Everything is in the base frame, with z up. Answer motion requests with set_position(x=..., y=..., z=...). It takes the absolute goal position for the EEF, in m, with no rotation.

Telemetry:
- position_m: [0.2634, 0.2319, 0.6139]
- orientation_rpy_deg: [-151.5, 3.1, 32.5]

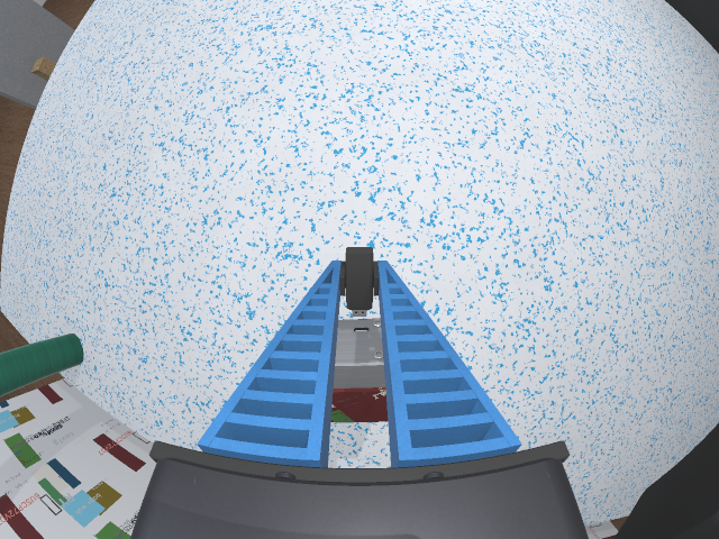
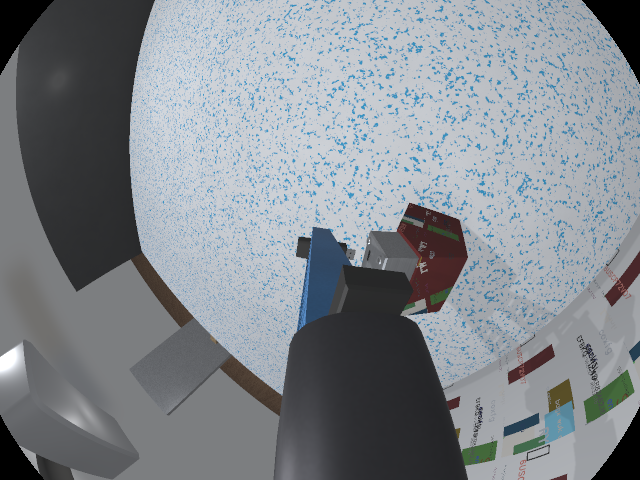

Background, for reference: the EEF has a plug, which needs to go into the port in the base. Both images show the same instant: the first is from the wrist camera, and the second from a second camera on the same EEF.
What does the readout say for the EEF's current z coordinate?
0.6139
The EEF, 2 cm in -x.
set_position(x=0.2434, y=0.2319, z=0.6139)
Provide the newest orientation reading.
[-151.5, 3.1, 32.5]
